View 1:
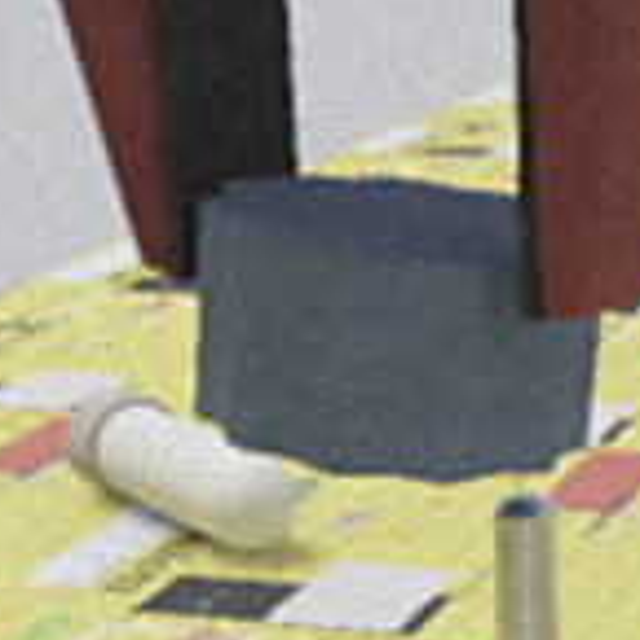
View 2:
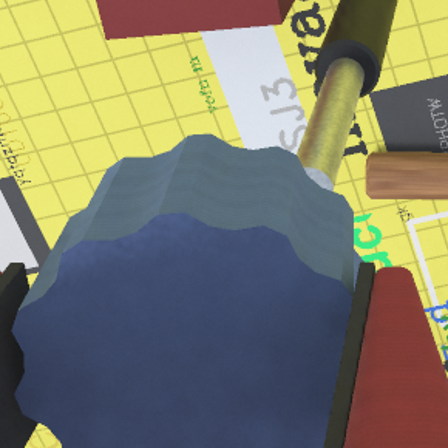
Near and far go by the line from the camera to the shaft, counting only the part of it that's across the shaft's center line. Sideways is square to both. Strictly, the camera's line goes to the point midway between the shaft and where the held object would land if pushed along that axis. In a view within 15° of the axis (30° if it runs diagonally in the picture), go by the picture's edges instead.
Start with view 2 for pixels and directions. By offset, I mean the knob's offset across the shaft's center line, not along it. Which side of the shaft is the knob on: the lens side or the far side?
the far side

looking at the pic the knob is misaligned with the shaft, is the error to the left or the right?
to the left

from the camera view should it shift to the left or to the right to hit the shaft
to the right

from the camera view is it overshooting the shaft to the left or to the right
to the left

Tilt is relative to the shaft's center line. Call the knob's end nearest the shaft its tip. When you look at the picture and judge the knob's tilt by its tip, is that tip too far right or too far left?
The tip is too far left.

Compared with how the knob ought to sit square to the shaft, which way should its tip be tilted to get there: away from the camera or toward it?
Toward it
